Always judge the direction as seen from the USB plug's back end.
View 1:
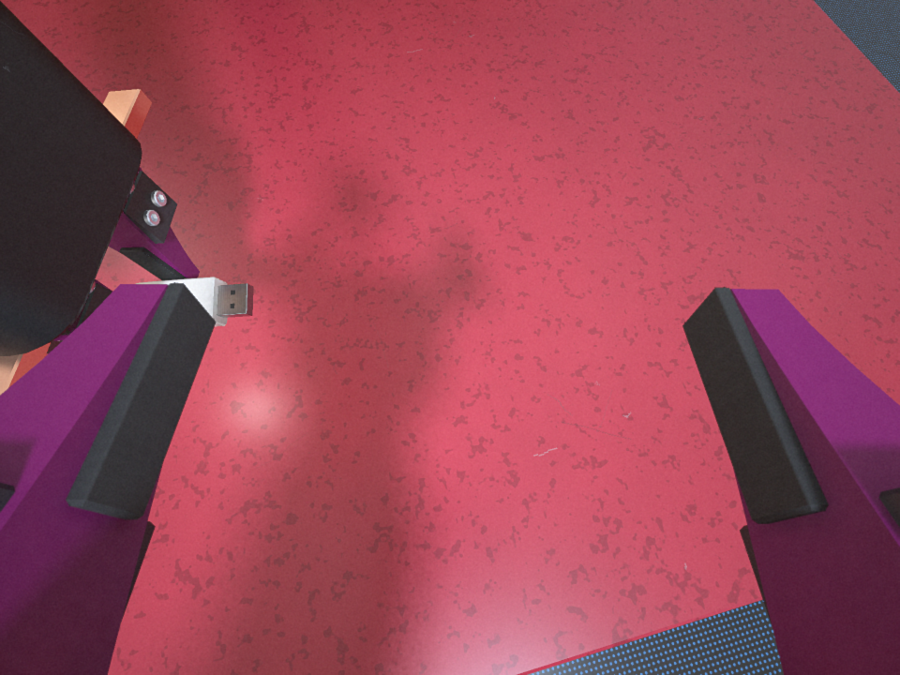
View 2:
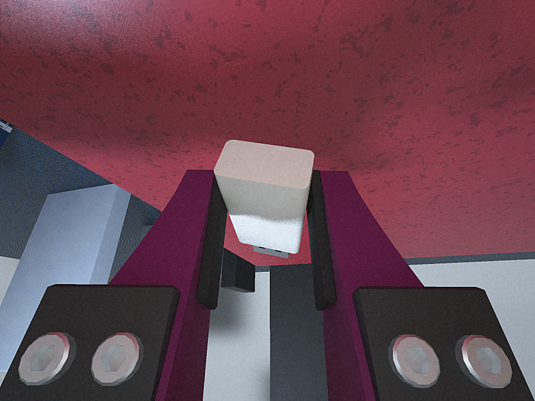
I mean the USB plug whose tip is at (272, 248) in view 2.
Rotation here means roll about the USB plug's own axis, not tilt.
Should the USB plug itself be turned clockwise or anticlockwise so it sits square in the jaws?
anticlockwise
